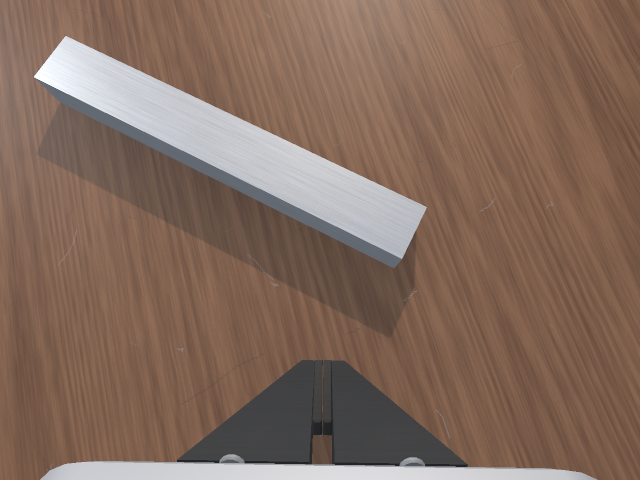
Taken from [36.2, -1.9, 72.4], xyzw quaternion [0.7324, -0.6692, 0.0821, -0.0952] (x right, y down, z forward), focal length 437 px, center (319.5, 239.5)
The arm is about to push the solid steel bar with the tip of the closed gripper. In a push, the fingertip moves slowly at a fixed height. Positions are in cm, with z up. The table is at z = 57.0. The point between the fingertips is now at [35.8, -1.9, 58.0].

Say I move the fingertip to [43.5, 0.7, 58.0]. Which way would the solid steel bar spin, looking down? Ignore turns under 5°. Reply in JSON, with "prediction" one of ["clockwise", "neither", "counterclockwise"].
{"prediction": "counterclockwise"}
